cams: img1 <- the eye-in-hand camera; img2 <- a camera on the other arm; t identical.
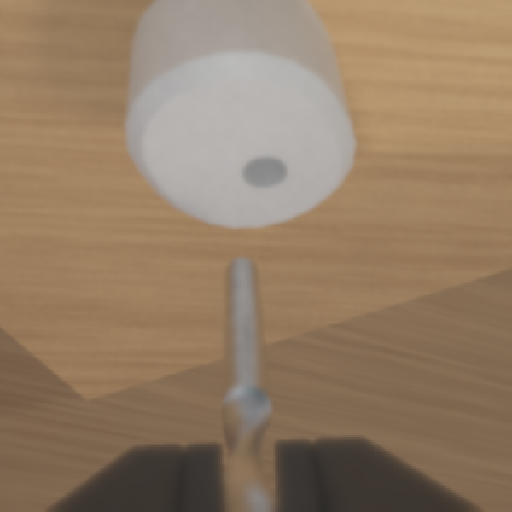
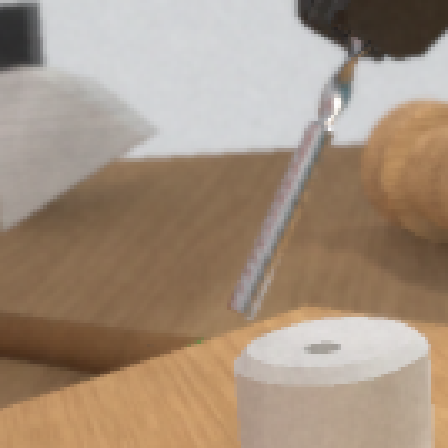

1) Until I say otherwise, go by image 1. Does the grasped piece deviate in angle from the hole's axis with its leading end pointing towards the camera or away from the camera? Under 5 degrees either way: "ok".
Away
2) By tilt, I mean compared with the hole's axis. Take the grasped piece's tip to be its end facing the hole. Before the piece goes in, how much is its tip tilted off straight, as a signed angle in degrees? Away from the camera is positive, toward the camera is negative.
+32°
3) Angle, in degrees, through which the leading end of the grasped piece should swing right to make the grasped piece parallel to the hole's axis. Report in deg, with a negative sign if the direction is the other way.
0
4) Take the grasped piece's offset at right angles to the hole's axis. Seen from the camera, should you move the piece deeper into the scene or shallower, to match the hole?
Shallower
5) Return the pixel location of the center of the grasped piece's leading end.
x=241, y=273
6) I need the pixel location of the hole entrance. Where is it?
x=264, y=172
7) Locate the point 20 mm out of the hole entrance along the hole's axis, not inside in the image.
x=287, y=386
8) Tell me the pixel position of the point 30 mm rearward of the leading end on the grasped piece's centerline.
x=250, y=497
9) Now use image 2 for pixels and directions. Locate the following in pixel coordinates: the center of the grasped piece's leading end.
x=239, y=314
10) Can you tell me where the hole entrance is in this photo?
x=322, y=348
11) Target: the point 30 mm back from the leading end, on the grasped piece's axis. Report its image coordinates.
x=352, y=57
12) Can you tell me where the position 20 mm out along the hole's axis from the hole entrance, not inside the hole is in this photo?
x=309, y=162
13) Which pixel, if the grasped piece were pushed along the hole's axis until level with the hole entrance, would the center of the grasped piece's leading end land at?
x=242, y=356
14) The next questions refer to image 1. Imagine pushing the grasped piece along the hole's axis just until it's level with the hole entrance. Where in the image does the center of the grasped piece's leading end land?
x=239, y=232
